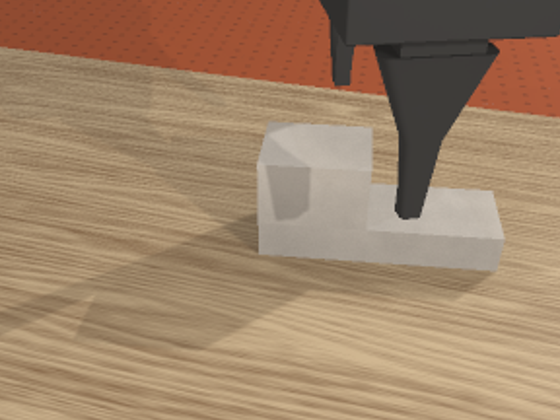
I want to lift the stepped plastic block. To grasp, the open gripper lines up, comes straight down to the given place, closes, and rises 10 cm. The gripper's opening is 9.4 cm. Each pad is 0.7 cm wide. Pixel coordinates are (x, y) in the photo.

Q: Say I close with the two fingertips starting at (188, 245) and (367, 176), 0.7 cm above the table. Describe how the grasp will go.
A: It slips out as the fingers close.
